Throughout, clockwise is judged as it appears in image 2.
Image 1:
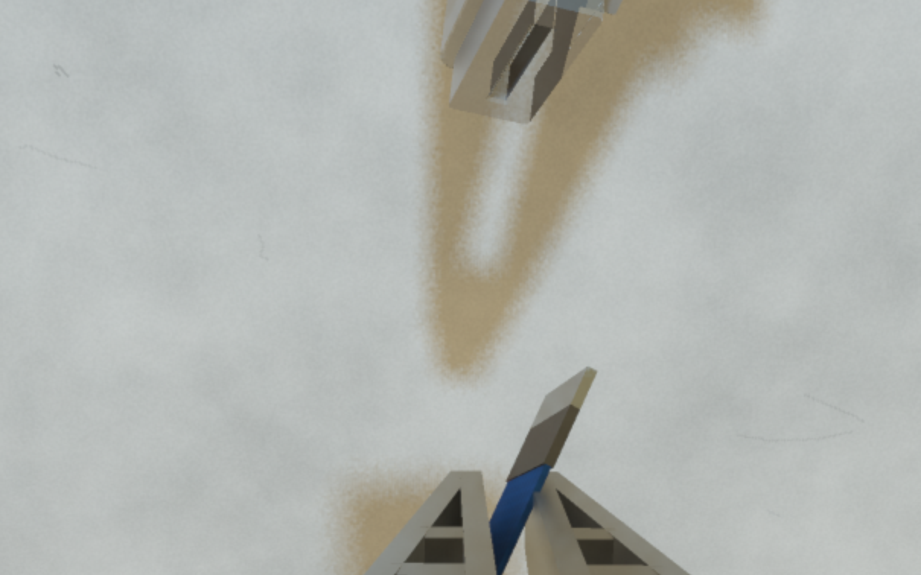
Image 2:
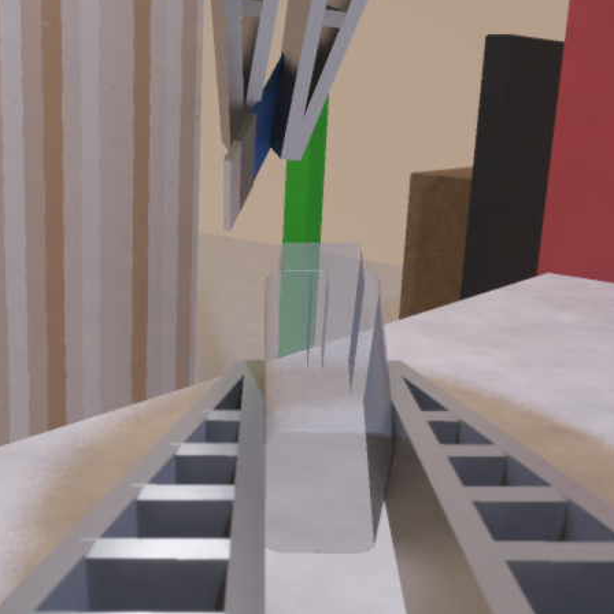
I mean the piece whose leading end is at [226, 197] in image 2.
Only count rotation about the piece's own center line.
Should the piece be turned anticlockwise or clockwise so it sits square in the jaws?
clockwise
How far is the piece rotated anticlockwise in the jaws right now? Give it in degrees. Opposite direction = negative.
12.6
